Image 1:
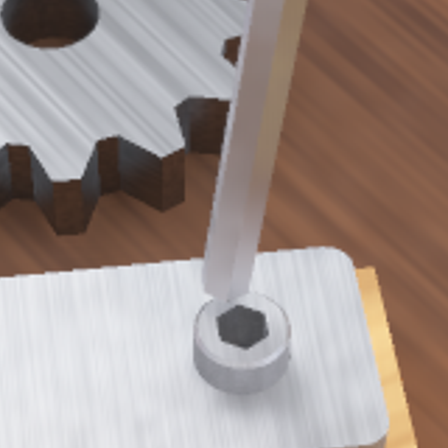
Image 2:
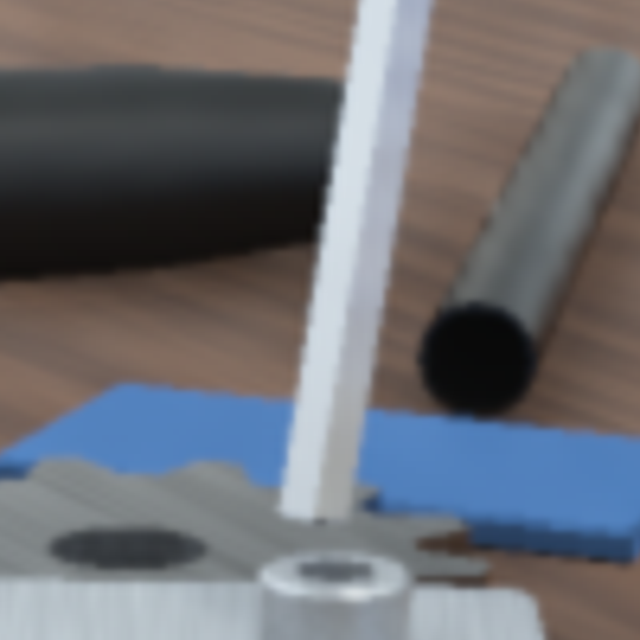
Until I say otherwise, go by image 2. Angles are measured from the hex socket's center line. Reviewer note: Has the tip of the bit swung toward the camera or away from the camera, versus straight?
The tip has swung 8.2° toward the camera.
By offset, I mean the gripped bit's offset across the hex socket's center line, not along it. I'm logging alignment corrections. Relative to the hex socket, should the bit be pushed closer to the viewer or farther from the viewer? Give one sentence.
It should be pushed closer to the viewer.
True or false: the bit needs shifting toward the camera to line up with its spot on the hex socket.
True
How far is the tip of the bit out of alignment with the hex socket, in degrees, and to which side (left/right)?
7.8 degrees, left
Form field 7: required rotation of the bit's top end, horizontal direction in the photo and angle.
Left, 7.8°
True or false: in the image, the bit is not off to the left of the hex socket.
False
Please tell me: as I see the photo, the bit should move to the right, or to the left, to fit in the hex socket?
To the right
